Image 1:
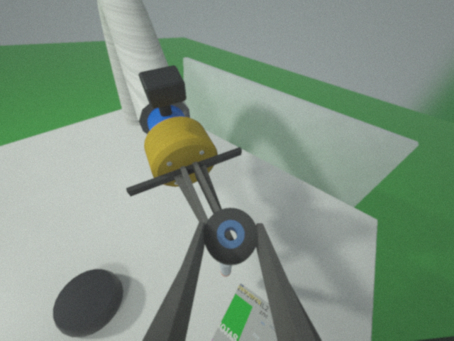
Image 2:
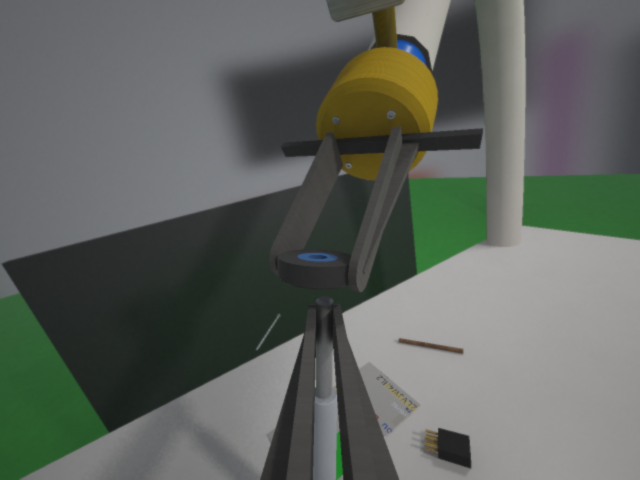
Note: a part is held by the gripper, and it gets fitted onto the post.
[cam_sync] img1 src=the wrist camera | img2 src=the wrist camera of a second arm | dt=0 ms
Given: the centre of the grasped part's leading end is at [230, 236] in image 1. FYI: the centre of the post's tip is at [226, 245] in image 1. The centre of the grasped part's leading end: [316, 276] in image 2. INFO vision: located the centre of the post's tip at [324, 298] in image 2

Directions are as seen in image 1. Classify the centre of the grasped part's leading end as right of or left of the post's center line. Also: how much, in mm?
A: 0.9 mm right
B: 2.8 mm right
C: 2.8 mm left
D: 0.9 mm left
B
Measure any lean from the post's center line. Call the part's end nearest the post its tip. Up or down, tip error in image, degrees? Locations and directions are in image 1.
Up 4.7°
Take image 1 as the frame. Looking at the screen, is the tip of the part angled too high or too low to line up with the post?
Too high
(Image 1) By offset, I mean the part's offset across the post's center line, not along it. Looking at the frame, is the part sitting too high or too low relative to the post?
Too high
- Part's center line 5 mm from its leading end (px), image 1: [230, 235]
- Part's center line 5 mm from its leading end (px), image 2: [317, 266]
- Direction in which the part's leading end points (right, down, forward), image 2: [-0.04, 0.99, 0.15]
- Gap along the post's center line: 11.7 mm
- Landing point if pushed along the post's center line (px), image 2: [316, 299]
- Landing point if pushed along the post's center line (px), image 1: [230, 241]
